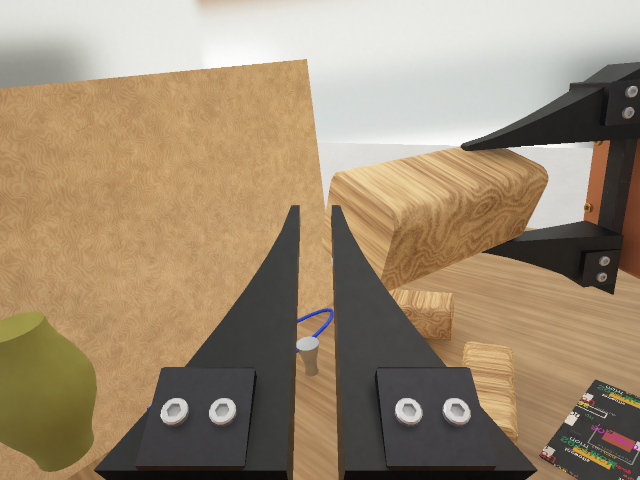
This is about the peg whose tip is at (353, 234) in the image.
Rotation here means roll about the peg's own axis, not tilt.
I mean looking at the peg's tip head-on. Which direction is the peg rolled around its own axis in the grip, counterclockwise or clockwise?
clockwise

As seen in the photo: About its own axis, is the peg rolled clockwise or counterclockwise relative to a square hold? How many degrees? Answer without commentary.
19.8° clockwise

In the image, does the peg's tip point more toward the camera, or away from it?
toward
